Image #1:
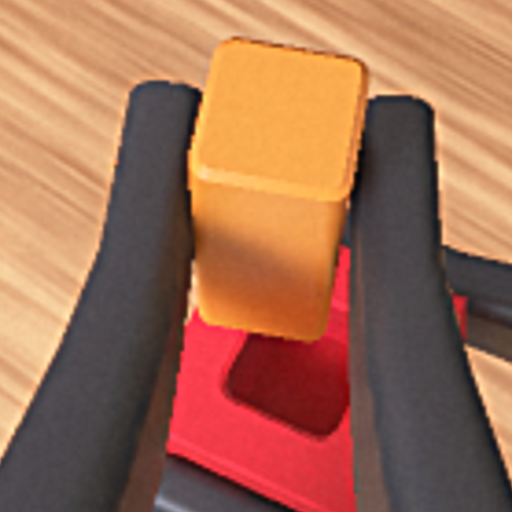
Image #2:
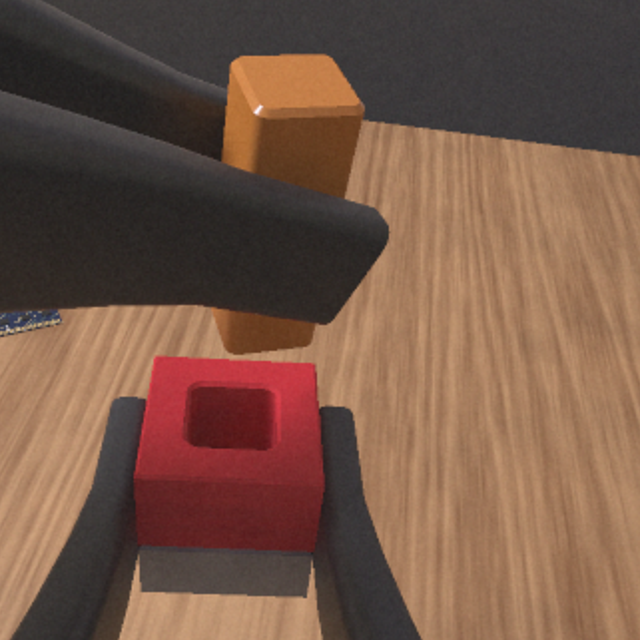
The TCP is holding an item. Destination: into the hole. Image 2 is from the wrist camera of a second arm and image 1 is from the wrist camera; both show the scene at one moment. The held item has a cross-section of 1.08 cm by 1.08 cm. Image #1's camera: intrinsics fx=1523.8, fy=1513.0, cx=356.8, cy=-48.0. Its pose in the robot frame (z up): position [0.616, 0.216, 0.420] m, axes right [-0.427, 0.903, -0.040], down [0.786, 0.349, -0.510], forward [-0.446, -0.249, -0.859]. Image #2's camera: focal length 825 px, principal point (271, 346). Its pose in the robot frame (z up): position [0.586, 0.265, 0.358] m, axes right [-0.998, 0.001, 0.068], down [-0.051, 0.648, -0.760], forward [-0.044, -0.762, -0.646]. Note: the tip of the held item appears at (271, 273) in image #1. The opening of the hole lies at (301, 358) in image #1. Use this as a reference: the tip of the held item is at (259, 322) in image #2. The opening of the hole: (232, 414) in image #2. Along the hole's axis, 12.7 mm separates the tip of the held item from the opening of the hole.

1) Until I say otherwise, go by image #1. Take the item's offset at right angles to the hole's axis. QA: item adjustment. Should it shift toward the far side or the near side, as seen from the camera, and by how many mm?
Near side, 3.9 mm

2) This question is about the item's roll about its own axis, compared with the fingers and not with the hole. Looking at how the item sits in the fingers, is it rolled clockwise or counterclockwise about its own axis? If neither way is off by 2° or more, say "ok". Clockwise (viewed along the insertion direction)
clockwise

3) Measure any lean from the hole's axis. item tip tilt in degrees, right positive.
-7

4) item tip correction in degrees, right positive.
7

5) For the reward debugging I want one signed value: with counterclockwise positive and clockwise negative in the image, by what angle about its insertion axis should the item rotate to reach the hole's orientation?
-16°

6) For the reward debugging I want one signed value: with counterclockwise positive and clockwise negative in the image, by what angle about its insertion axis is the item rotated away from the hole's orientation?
16°

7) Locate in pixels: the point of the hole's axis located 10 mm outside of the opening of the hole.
(290, 324)

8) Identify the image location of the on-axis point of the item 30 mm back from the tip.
(281, 124)

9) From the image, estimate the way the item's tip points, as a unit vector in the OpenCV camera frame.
[-0.07, 0.52, 0.85]

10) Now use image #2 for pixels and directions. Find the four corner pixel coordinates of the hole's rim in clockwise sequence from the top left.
(191, 382), (276, 386), (277, 447), (185, 443)

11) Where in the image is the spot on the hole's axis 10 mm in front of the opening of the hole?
(235, 353)

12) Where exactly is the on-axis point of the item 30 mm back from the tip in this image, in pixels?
(294, 97)

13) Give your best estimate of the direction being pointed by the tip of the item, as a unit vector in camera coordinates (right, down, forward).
[-0.12, 0.69, 0.71]

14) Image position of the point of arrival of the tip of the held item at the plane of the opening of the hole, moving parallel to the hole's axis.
(253, 399)

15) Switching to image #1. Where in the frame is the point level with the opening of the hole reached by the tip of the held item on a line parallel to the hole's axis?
(286, 319)
